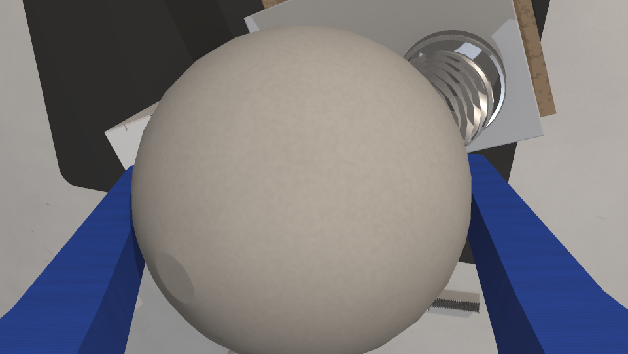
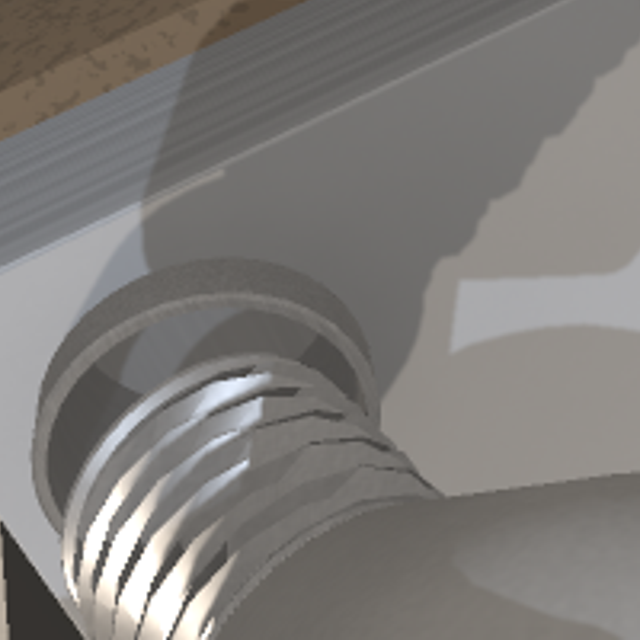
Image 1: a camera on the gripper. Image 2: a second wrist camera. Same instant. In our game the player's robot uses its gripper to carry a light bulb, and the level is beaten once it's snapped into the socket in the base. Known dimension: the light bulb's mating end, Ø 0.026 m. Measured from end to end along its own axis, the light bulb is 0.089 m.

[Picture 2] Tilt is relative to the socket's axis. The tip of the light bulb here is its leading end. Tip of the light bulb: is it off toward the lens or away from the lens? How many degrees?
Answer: Away from the lens, 3°

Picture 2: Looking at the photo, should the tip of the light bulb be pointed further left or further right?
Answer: It should be pointed further right.

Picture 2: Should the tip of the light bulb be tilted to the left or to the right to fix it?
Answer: The tip should be tilted to the right.
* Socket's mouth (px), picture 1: [447, 91]
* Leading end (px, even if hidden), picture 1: [447, 97]
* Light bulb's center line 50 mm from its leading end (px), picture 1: [335, 172]
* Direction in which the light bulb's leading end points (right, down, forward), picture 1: [0.61, -0.39, 0.68]
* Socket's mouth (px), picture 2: [212, 444]
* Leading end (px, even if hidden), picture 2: [209, 489]
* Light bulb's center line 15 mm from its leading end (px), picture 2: [285, 590]
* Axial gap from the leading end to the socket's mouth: 0.006 m
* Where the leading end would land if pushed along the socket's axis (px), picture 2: [207, 445]
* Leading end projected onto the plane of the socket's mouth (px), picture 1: [449, 91]

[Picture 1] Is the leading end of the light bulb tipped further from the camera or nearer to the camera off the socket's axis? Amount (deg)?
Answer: Nearer, 5 degrees

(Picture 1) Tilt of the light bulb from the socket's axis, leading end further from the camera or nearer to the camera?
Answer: Nearer
